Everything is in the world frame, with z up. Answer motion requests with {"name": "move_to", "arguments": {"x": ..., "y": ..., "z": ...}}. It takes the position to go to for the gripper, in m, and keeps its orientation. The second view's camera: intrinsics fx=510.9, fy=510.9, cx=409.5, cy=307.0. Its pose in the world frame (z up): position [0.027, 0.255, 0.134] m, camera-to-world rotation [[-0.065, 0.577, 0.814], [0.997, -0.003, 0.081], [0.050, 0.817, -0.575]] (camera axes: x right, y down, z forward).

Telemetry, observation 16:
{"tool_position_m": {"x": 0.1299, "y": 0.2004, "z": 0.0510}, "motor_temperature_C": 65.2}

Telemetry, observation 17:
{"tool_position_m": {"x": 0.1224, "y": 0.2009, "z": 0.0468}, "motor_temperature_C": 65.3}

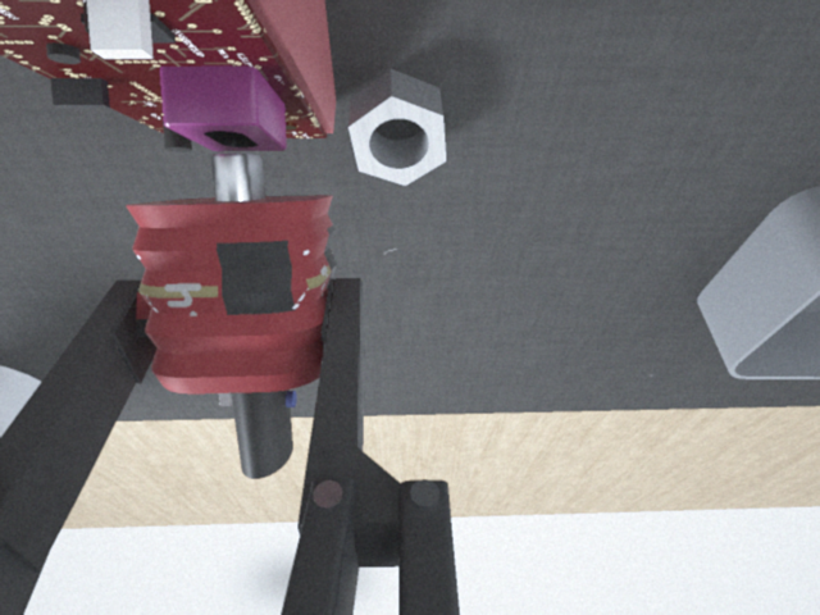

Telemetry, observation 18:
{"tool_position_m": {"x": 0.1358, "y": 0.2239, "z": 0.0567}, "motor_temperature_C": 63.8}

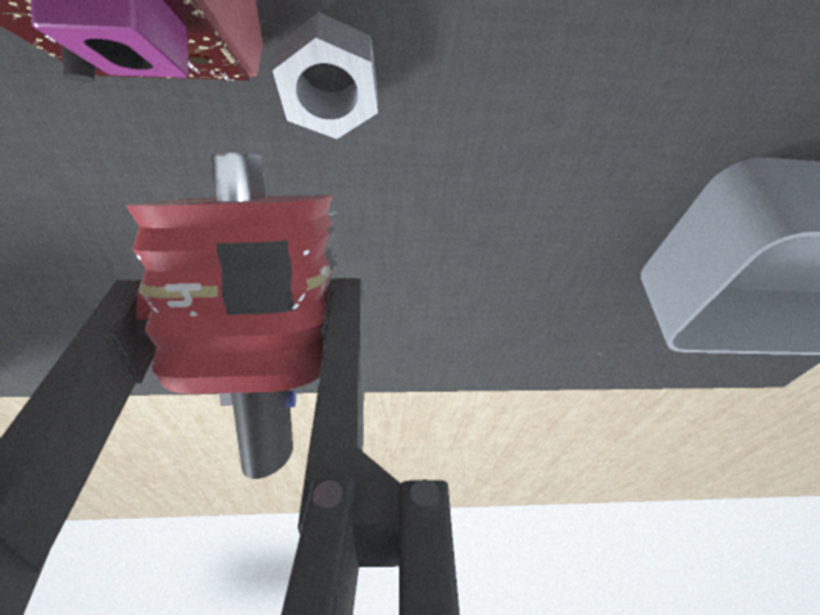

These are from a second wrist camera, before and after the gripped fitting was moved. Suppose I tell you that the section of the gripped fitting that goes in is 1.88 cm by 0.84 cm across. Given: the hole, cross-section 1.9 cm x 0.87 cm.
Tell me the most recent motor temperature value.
63.8 C

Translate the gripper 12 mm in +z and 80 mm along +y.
{"name": "move_to", "arguments": {"x": 0.1358, "y": 0.3039, "z": 0.0687}}

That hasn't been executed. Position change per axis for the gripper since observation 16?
{"x": 0.0059, "y": 0.0235, "z": 0.0057}
